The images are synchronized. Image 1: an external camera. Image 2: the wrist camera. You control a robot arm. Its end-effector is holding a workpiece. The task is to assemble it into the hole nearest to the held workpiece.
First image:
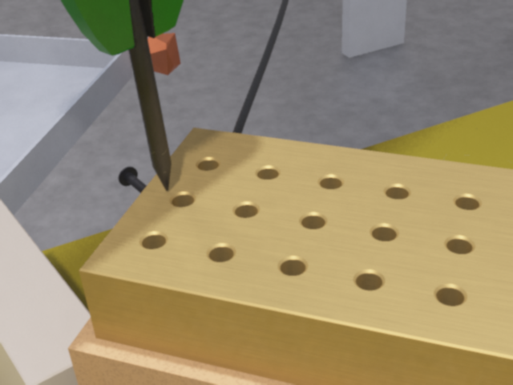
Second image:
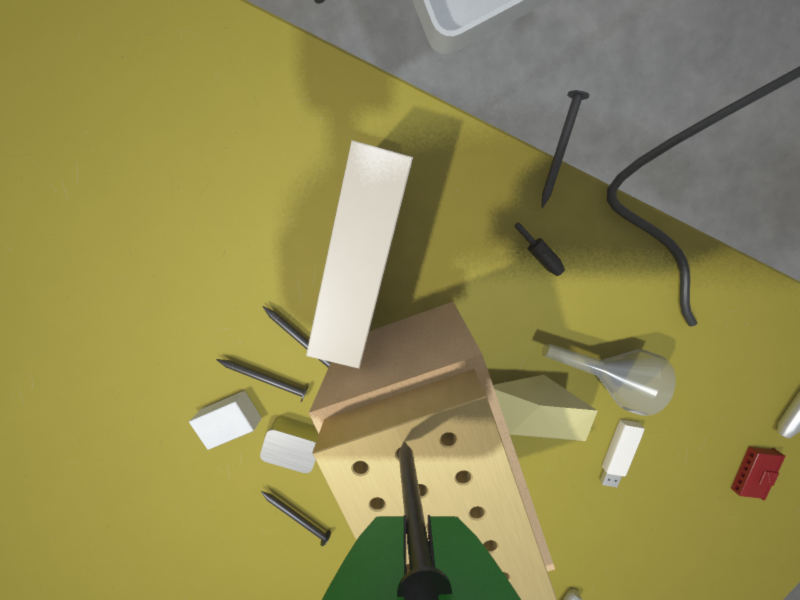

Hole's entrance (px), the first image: [182, 199]
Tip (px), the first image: [167, 190]
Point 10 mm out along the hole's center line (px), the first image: [178, 169]
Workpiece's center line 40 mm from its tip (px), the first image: [140, 54]
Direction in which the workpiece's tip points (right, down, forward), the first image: [0.12, 0.88, 0.46]
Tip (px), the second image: [404, 442]
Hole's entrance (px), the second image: [404, 454]
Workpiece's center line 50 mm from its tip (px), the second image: [417, 538]
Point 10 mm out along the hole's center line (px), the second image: [404, 472]
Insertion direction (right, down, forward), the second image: [0.00, -0.25, 0.97]
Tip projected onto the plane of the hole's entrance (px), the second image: [404, 441]
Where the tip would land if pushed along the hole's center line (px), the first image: [167, 192]
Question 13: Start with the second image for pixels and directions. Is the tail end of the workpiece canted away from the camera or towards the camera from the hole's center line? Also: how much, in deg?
Towards, 8°
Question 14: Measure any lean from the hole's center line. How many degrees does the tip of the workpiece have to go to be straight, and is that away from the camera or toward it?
8°, toward the camera
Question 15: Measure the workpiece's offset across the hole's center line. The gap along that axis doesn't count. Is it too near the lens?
Yes
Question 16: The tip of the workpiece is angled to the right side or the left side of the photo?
It is angled to the left side.
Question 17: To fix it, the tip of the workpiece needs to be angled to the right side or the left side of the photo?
It needs to be angled to the right side.
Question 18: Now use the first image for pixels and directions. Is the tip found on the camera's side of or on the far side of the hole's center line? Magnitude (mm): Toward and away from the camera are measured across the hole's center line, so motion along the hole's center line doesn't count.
Far side, 5 mm
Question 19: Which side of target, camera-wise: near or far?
Far.
